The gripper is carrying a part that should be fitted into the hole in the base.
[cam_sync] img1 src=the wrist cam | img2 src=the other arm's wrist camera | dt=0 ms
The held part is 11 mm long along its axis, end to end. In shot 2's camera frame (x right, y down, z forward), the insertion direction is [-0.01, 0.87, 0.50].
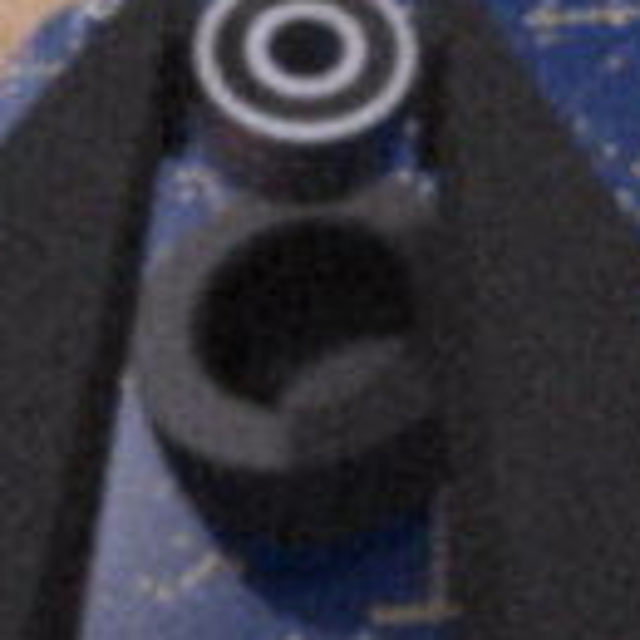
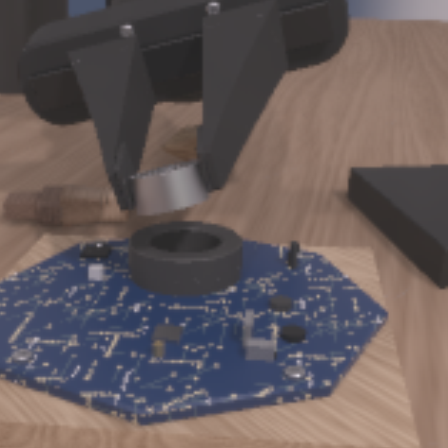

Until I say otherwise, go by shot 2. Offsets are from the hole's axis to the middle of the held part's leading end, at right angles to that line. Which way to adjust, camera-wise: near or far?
Far.
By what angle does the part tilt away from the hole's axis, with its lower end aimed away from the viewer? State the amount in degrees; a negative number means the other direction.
-10
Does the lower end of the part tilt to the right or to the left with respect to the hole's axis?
right
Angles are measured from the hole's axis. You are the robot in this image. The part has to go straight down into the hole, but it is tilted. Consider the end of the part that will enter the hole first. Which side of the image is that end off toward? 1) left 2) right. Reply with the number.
2
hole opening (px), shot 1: [305, 307]
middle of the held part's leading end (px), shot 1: [302, 114]
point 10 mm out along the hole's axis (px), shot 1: [284, 238]
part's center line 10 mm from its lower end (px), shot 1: [305, 51]
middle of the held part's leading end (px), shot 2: [174, 205]
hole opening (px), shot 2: [185, 239]
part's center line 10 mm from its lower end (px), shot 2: [165, 170]
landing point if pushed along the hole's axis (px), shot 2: [174, 252]
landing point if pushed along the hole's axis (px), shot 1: [329, 214]
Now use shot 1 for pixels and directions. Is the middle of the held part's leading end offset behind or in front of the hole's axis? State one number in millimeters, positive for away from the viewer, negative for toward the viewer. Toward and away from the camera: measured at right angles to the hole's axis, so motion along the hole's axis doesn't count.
10.7
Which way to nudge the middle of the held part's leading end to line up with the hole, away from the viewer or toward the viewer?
toward
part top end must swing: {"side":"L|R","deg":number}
{"side":"L","deg":11}
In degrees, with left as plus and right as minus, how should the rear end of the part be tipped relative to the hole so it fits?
+11°
